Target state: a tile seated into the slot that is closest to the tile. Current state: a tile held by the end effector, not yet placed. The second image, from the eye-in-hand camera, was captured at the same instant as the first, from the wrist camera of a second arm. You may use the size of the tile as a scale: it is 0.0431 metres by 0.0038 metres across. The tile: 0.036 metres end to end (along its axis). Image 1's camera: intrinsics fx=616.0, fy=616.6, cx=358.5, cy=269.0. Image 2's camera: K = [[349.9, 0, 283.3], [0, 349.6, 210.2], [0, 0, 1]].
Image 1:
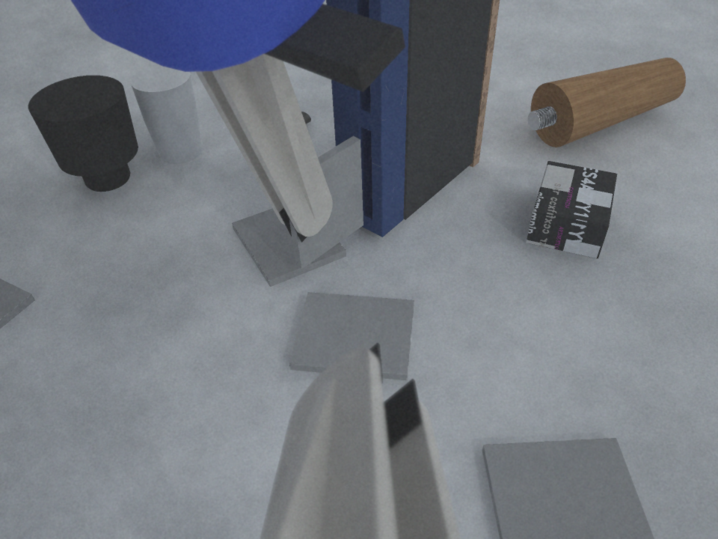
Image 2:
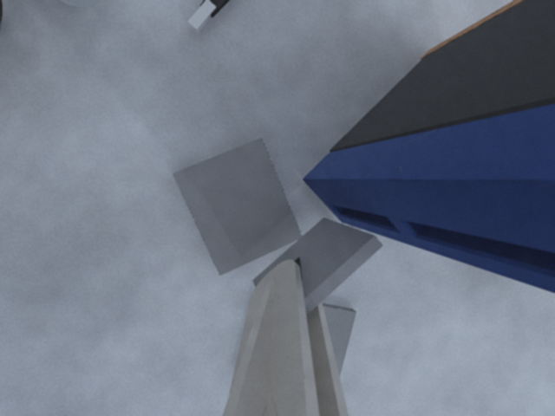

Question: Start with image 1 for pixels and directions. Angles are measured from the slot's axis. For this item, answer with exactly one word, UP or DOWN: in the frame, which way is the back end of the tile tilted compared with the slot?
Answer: UP

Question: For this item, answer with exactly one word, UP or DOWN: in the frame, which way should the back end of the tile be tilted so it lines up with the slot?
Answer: DOWN

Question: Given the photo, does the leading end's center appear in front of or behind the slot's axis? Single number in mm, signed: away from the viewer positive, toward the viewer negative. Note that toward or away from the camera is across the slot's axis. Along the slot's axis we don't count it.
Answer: -1

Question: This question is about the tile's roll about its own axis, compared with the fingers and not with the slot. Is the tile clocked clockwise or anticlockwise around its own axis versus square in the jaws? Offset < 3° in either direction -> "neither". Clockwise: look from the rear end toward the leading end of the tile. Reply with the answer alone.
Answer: neither

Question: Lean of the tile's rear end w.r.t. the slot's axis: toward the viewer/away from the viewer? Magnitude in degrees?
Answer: away, 3°

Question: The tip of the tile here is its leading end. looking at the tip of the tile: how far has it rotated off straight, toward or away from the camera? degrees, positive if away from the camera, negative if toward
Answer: -3°
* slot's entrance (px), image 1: (366, 176)
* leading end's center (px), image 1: (358, 182)
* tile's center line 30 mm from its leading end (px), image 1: (305, 218)
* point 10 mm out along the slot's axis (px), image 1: (350, 188)
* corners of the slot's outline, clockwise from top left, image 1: (359, 127), (369, 132), (371, 220), (362, 215)
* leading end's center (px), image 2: (348, 228)
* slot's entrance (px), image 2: (358, 216)
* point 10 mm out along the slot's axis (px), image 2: (337, 237)
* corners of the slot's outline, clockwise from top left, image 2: (330, 205), (386, 218), (398, 231), (338, 214)
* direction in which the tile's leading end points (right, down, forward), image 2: [0.75, -0.65, 0.10]
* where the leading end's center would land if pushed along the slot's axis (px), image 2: (359, 217)
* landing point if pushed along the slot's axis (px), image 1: (367, 176)

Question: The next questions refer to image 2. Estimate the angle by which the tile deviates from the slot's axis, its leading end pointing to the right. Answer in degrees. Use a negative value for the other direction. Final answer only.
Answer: 4

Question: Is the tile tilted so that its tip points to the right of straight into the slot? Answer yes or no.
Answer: yes
